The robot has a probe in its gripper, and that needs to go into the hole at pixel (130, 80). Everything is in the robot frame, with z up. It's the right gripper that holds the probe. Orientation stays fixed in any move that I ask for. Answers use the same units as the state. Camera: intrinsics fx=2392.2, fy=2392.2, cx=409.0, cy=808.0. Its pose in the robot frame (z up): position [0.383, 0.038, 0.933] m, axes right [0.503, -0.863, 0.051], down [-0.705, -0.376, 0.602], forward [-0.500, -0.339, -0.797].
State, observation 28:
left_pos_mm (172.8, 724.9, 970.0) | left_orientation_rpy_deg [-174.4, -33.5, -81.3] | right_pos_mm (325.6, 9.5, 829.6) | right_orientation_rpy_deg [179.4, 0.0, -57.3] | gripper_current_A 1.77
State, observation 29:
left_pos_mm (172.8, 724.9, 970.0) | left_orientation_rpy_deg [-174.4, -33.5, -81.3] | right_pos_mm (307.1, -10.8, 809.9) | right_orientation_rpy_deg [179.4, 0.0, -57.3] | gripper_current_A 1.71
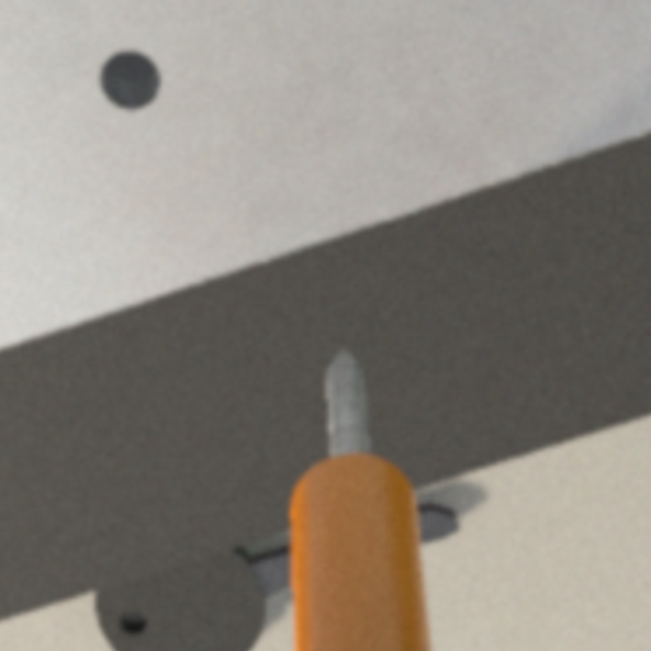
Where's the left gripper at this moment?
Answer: (172.8, 724.9, 970.0)
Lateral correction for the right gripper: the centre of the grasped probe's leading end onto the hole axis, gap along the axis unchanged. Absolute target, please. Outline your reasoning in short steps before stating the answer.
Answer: Now at (307.1, -10.8, 809.9)
Move by (12.1, 26.1, 0.0)
x: 307.1 + 12.1 = 319.2
y: -10.8 + 26.1 = 15.3
z: 809.9 + 0.0 = 809.9
So: (319.2, 15.3, 809.9)
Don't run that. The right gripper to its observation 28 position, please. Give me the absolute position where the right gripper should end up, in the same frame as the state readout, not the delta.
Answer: (325.6, 9.5, 829.6)
